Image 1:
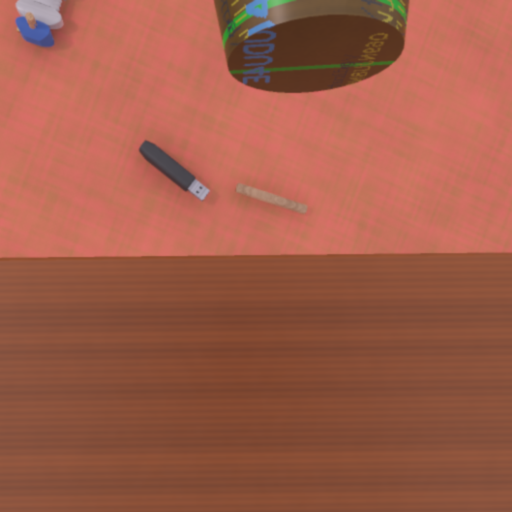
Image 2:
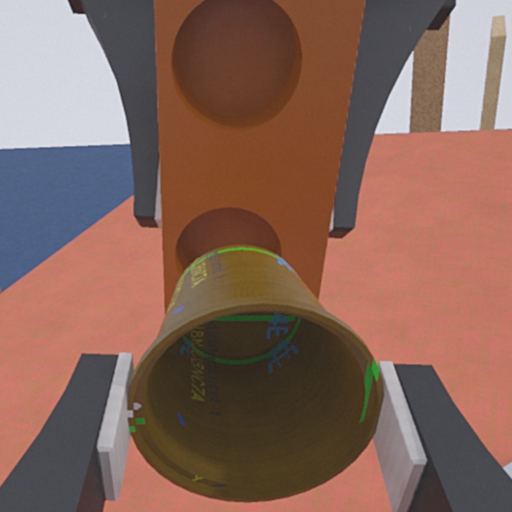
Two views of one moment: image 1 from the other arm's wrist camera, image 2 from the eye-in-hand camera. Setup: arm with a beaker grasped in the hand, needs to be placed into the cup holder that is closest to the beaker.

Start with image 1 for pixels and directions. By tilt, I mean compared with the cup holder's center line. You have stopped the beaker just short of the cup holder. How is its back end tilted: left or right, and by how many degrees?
Left, 2°
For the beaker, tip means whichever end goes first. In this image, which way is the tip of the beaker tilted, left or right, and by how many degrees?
Right, 2 degrees
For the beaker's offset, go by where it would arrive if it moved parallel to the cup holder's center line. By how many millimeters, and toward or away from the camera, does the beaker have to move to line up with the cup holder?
11 mm away from the camera.
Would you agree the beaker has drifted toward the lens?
Yes
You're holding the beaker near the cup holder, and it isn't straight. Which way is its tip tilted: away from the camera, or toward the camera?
away
